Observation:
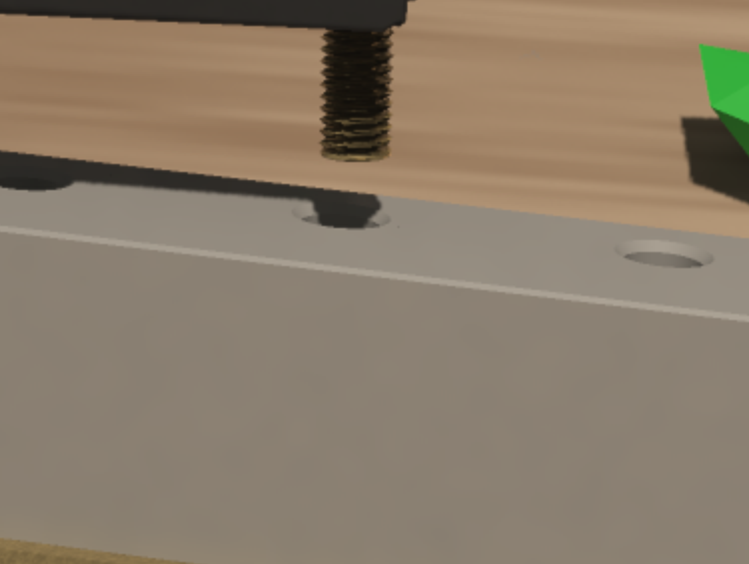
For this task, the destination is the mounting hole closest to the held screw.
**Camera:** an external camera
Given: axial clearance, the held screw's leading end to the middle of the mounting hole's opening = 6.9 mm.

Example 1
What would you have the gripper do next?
Swing the held screw's rear end 4 degrees to the right and 3 degrees nearer to the camera, pivoting on its tip. Move the held screw 1 mm to the left. Then slide it straight in.
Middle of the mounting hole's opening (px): (341, 215)
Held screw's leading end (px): (355, 155)
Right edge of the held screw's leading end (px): (390, 156)
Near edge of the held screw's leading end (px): (354, 162)
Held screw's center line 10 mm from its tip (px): (356, 63)
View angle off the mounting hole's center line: 75 degrees
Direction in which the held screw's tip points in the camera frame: [-0.01, 0.96, 0.27]
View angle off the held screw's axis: 79 degrees
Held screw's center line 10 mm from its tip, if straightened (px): (363, 65)
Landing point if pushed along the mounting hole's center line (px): (350, 217)
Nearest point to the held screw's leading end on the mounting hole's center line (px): (346, 153)
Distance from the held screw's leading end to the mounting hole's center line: 1 mm
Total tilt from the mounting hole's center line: 5 degrees
